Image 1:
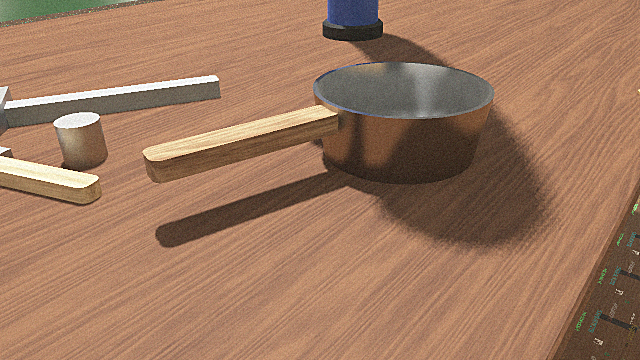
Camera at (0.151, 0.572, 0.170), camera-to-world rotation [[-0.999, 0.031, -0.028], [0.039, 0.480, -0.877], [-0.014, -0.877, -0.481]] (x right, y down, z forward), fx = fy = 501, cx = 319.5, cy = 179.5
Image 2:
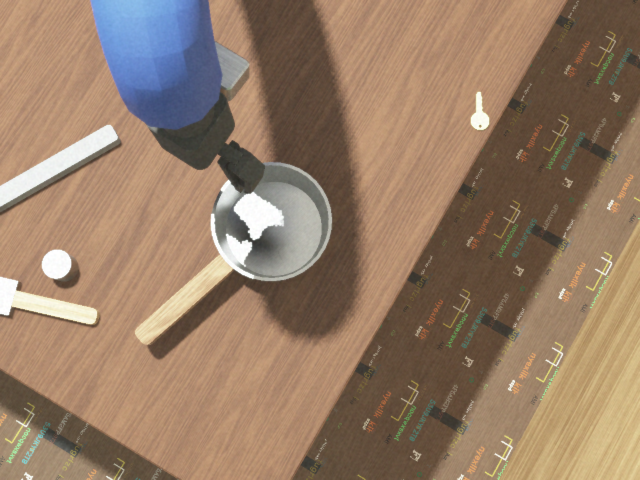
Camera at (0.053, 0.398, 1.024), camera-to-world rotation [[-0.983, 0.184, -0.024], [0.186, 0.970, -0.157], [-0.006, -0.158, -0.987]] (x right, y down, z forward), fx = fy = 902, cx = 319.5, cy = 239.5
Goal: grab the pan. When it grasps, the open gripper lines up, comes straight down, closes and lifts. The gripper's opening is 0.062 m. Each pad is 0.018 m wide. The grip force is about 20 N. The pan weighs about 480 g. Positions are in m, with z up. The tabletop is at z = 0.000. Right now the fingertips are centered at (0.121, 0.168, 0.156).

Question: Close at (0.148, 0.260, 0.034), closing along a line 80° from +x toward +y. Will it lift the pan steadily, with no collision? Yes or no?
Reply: No
